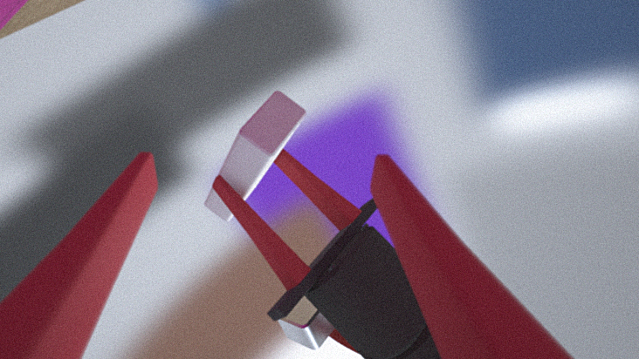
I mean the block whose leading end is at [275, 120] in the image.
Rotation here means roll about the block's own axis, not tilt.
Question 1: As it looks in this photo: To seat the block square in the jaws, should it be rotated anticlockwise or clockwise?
clockwise
